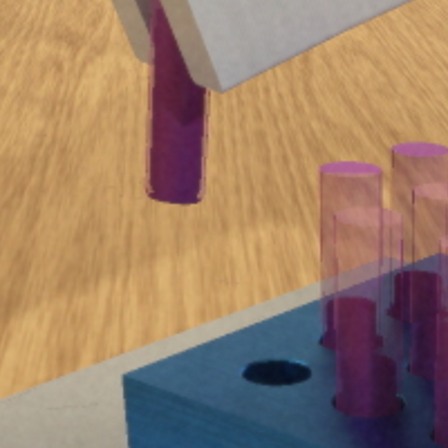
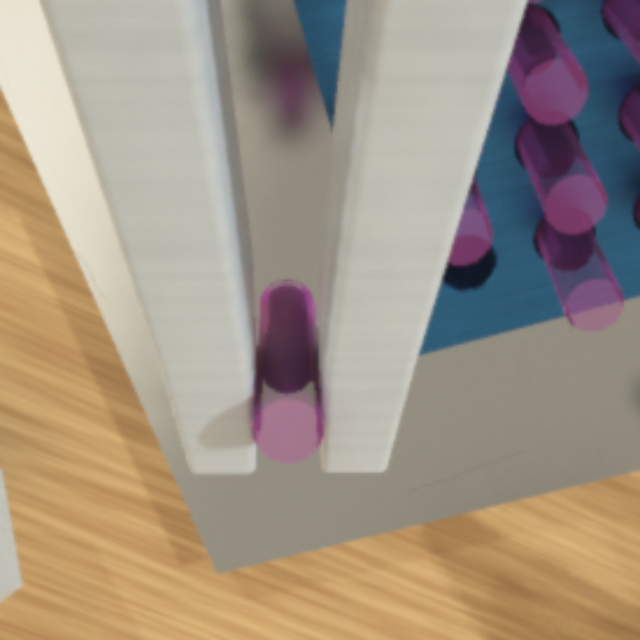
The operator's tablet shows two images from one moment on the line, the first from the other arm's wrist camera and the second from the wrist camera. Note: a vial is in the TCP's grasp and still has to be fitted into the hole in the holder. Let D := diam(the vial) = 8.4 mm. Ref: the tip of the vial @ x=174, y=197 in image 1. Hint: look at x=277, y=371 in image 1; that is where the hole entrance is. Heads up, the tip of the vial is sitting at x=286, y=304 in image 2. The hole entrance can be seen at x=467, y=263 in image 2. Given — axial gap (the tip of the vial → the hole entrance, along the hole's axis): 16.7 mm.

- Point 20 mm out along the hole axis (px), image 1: x=272, y=227
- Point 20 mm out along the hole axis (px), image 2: x=482, y=320
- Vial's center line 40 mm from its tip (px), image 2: x=287, y=415
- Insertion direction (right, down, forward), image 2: [-0.01, -0.59, 0.81]
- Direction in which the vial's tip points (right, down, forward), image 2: [-0.02, -0.49, 0.87]
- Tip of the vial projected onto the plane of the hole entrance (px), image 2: x=287, y=257
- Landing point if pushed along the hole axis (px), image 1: x=182, y=308
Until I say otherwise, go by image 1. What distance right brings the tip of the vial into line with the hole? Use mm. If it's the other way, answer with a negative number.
12.9
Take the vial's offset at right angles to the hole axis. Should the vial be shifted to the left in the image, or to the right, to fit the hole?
It should be shifted to the right.
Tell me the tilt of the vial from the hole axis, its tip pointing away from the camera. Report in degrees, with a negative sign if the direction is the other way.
-3
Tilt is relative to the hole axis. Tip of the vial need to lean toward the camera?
No
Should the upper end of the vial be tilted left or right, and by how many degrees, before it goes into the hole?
Left, 6 degrees
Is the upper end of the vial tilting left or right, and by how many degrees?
Right, 6 degrees
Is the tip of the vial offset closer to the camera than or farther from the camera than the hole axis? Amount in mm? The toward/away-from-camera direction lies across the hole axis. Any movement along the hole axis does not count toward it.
Farther, 26.2 mm
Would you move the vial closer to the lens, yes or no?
Yes
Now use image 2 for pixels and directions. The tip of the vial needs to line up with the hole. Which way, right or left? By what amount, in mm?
Right, 28.6 mm
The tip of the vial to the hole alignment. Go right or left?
Right
